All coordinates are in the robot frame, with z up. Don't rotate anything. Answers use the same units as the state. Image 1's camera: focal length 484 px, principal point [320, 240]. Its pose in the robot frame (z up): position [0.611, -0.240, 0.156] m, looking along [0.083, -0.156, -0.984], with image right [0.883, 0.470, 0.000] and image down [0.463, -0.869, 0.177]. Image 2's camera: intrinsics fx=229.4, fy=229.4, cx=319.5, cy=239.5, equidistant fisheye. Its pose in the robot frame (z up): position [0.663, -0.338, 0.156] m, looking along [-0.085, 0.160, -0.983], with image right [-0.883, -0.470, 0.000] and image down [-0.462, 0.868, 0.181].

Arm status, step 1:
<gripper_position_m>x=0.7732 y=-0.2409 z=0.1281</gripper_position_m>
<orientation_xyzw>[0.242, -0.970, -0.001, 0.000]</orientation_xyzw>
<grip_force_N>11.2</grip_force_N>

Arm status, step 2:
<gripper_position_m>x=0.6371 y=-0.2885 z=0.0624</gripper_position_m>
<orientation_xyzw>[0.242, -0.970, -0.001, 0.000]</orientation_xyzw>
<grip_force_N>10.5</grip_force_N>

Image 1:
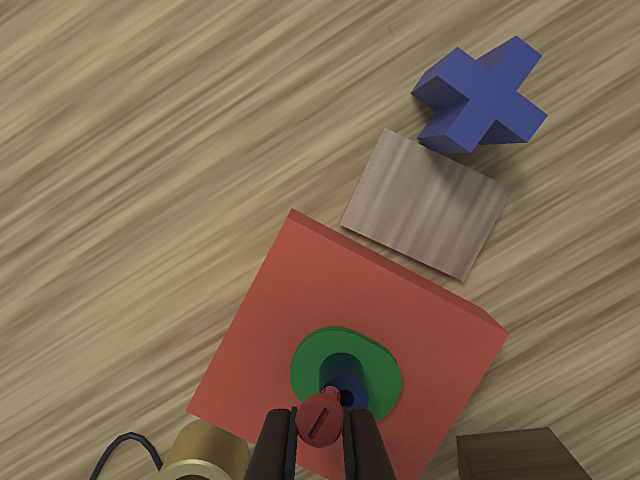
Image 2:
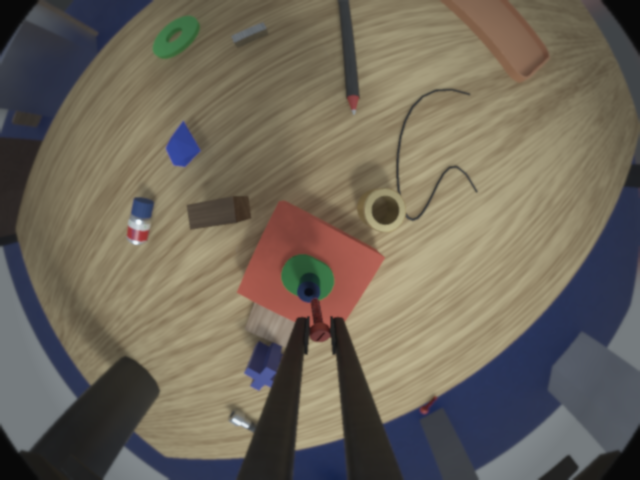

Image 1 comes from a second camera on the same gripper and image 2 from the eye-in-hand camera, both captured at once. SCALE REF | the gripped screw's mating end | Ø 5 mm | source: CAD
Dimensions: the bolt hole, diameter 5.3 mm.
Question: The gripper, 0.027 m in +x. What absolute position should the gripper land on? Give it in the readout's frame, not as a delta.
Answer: x=0.6641 y=-0.2885 z=0.0624
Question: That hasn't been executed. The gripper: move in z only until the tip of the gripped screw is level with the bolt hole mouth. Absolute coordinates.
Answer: x=0.6371 y=-0.2885 z=0.0578
